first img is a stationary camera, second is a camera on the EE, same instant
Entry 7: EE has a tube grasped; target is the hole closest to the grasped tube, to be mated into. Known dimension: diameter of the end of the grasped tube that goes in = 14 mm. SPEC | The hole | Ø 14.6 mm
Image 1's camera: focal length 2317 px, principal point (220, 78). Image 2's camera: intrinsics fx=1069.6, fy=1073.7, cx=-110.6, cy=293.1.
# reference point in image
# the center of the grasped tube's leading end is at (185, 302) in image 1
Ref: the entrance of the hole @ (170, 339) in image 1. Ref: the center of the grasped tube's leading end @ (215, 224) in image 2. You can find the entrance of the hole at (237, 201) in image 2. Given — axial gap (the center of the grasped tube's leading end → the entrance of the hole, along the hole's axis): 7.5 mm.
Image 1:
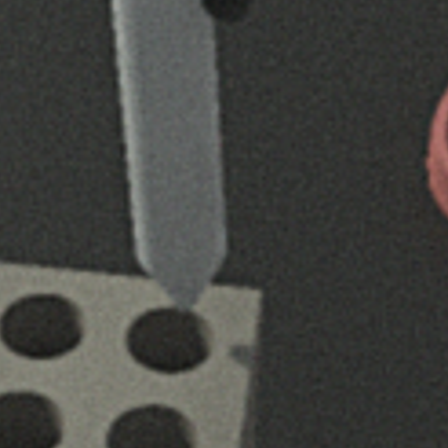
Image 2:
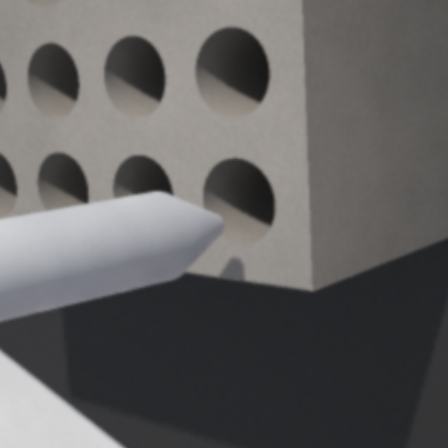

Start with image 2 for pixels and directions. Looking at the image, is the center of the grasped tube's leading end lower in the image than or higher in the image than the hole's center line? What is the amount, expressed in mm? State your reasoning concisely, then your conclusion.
Tip at (215, 224), hole at (237, 201)
Gap along the axis ≈ 7.5 mm
Pushed straight in, it lands at (245, 215)
Its miss has a component of 15.3 px toward the bottom of the picture
Scale that way ≈ 6.06 px/mm
Offset = 15.3 / 6.06 = 2.5 mm
Answer: lower, 2.5 mm

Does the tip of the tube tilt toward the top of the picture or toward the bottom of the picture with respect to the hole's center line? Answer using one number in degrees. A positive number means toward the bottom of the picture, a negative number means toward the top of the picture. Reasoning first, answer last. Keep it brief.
Tip at (215, 224)
30 mm back along its center line: (76, 254)
If it were straight, that would be at (81, 267)
The difference has a component of 14.4 px toward the top of the picture
At about 6.82 px/mm, that's 14.4 / 6.82 = 2.1 mm
Its back end leans asin(2.1 / 30) = 4° that way, so its tip points toward the bottom of the picture
Answer: 4

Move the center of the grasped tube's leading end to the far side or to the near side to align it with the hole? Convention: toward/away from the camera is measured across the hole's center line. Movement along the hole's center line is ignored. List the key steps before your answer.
Image 2: tip at (215, 224), hole at (237, 201)
Image 1: tip at (185, 302), hole at (170, 339)
Let g be the gap along the axis, d the offset away from image 2's camera, and s the offset downward in image 2
s ≈ 2.5 mm
In image 2 it looks 4.3 mm out along the axis: 0.64 g + 0.77 d - 0.01 s = 4.3
In image 1 it looks 5.9 mm out along the axis: 0.67 g - 0.73 d + 0.14 s = 5.9
Solving: g = 7.6 mm, d = -0.7 mm
Answer: far side
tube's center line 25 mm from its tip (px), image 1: (177, 193)
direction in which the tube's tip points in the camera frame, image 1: [0.04, 0.73, 0.68]
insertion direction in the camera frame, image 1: [-0.03, 0.75, 0.67]
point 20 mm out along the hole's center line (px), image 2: (155, 227)
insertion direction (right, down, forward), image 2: [0.82, -0.24, 0.52]
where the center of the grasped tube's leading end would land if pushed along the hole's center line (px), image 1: (184, 334)

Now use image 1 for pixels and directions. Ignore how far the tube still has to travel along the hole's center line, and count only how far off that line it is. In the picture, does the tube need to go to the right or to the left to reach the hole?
It needs to go to the left.

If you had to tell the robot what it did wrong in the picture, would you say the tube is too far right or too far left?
I'd say it's too far right.
